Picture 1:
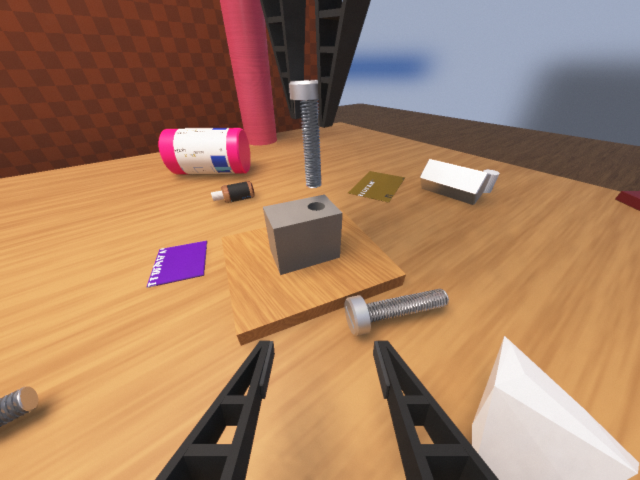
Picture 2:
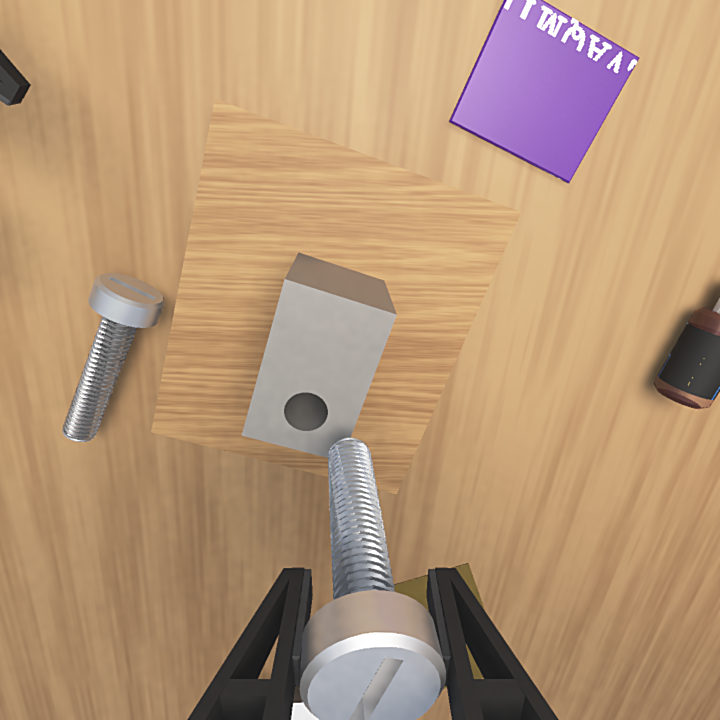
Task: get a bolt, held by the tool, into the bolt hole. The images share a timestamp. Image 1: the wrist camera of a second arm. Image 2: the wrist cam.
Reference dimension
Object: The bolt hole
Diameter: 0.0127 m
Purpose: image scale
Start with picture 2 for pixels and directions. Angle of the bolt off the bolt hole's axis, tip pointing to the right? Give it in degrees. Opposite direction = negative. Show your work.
Tip at [349, 454]
50 mm back along its center line: [365, 610]
If it were straight, that would be at [352, 610]
The difference has a component of 13.1 px to the right
At about 5.53 px/mm, that's 13.1 / 5.53 = 2.4 mm
Its tail end leans asin(2.4 / 50) = 3° that way, so its tip points to the left
Answer: -3
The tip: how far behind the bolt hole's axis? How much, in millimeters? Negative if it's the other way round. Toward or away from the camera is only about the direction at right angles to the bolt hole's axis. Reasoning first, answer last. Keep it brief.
Picture 2: tip at [349, 454], bolt hole at [306, 412]
Picture 1: tip at [313, 185], bolt hole at [316, 206]
Let g be the gap along the axis, d the offset away from picture 2's camera, and s the offset to the right in picture 2
s ≈ 12.9 mm
In picture 2 it looks 10.0 mm out along the axis: 0.48 g + 0.87 d - 0.09 s = 10.0
In picture 1 it looks 15.5 mm out along the axis: 0.87 g + 0.29 d + 0.39 s = 15.5
Solving: g = 9.5 mm, d = 7.6 mm
Answer: 7.6
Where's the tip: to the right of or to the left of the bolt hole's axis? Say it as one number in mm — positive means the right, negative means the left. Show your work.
Tip at [349, 454], bolt hole at [306, 412]
Gap along the axis ≈ 9.5 mm
Pushed straight in, it lands at [348, 436]
Its miss has a component of 44.1 px to the right
Scale that way ≈ 3.43 px/mm
Offset = 44.1 / 3.43 = 12.9 mm
Answer: 12.9
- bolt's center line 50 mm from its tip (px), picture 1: [309, 108]
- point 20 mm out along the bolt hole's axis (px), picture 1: [315, 179]
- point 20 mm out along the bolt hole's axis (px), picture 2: [300, 450]
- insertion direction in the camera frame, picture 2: [-0.04, -0.39, 0.92]
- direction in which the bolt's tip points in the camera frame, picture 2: [-0.08, -0.39, 0.92]
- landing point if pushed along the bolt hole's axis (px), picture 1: [314, 196]
